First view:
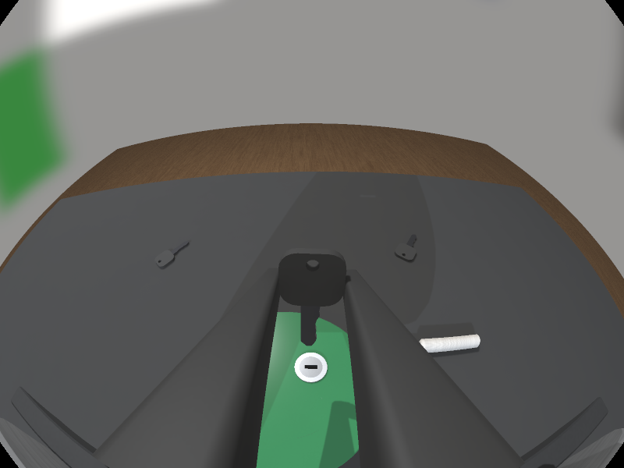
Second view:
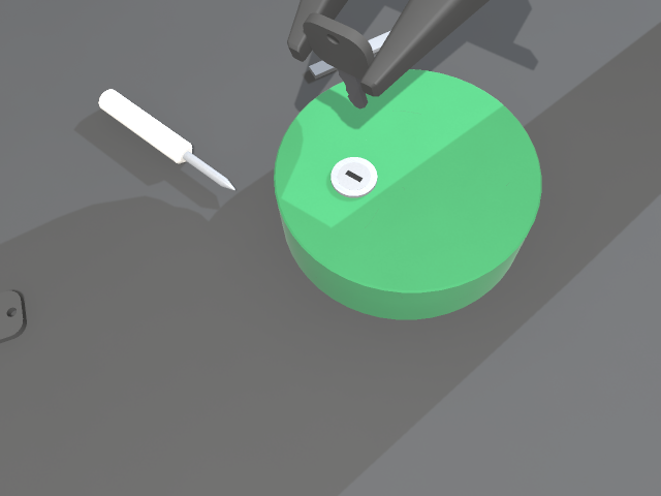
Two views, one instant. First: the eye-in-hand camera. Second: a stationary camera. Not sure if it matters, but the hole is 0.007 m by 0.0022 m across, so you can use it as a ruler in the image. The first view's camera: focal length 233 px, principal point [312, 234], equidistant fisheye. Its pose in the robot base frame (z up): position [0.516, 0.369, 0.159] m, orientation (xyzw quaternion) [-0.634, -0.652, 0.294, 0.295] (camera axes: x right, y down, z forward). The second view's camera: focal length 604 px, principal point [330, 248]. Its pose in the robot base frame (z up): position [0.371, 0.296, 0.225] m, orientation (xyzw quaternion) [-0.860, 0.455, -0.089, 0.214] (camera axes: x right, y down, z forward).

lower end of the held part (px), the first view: [309, 343]
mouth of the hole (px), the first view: [310, 366]
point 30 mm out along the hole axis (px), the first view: [311, 348]
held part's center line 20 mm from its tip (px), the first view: [310, 309]
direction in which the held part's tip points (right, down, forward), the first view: [-0.04, 0.90, 0.44]
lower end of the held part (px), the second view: [359, 105]
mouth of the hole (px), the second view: [354, 176]
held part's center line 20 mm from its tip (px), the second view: [348, 72]
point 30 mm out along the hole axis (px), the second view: [353, 127]
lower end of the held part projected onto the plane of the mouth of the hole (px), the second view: [359, 173]
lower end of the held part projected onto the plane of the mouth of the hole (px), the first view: [309, 370]
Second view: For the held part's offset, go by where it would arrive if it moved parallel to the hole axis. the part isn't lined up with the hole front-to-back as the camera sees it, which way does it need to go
forward, toward the camera
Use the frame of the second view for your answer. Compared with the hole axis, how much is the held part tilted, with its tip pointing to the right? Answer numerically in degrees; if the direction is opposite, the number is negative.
9
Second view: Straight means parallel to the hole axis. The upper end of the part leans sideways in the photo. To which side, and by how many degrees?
Left, 9°
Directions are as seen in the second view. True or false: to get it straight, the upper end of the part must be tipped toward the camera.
False
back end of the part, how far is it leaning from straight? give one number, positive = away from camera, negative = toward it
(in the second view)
-12°
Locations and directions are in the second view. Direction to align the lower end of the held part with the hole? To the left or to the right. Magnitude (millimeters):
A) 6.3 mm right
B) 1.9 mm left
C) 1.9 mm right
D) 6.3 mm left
B
